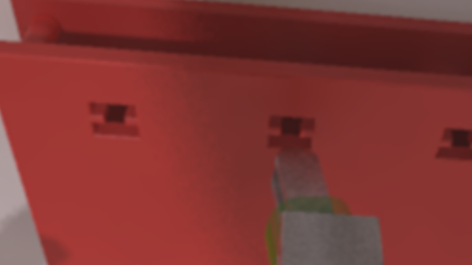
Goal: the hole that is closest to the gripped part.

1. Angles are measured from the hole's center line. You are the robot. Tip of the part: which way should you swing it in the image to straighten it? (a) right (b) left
a
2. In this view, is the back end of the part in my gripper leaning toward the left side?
No
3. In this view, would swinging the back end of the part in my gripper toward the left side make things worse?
No
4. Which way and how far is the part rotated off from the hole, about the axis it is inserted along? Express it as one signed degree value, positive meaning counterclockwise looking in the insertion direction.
-6°
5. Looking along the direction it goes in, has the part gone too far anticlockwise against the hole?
No
